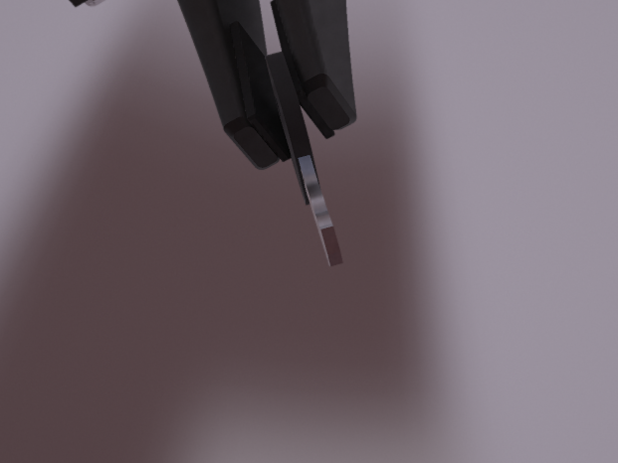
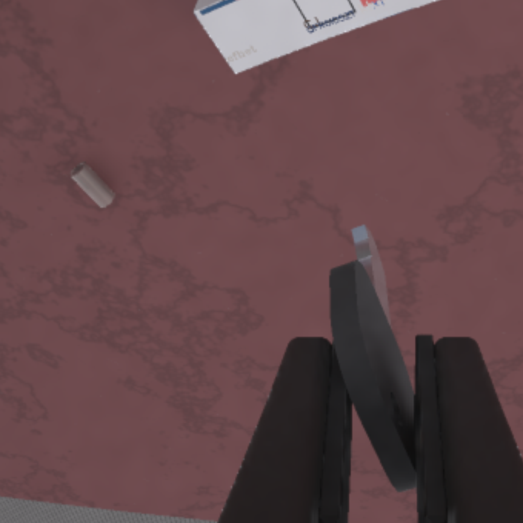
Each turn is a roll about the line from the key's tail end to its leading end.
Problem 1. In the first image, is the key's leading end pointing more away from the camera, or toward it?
Toward
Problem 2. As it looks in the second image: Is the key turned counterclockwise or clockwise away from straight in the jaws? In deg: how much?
Counterclockwise, 19°
